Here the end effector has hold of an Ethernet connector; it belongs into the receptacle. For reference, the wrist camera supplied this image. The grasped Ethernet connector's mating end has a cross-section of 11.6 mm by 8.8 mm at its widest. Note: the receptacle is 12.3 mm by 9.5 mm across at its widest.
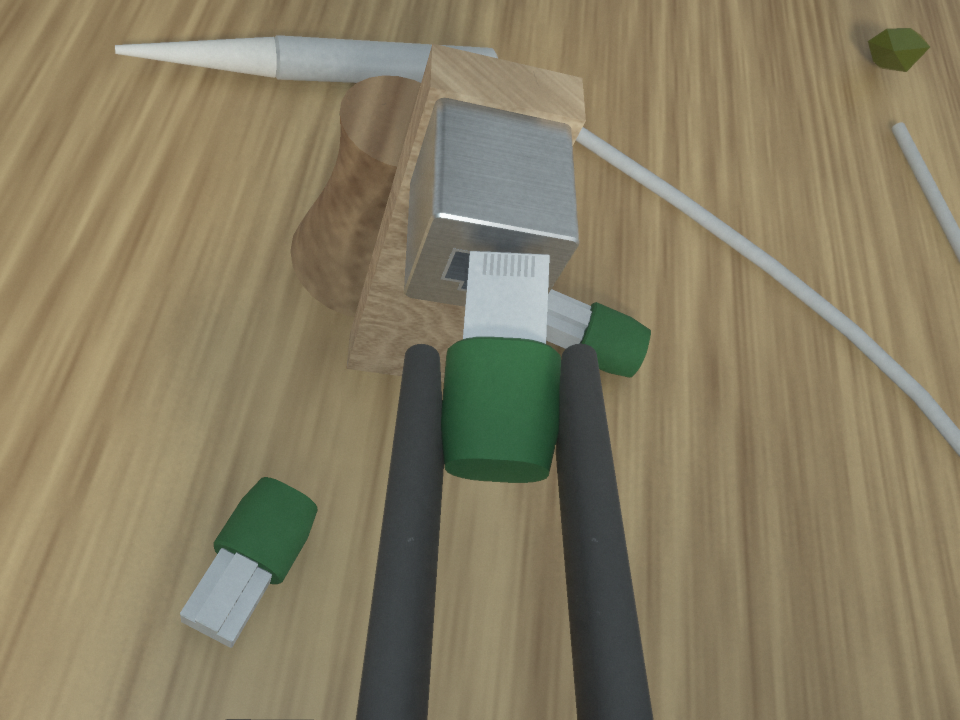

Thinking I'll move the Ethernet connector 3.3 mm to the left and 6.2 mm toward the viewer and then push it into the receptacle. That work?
Not yet. That move goes the wrong way. Swing the Ethernet connector's tail end 4° to the right and 7° toward the viewer, pivoting on its tip. Turn it 17° clockwise, as seen from its tail end. Move the Ethernet connector 3.3 mm to the left and 6.2 mm away from the viewer. Then guide it straight in.

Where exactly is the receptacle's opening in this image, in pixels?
(487, 271)

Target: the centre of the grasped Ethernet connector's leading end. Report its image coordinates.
(509, 262)

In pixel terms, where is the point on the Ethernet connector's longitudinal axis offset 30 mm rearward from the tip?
(497, 456)

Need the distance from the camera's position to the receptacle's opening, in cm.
13.3 cm

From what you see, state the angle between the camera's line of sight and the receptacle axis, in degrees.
54°

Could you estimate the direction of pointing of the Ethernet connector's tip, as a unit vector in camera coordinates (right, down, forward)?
[0.07, -0.92, 0.38]

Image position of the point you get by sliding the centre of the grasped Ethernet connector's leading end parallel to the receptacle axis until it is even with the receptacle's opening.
(509, 246)

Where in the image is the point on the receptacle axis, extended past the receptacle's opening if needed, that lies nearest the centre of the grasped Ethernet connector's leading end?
(487, 286)
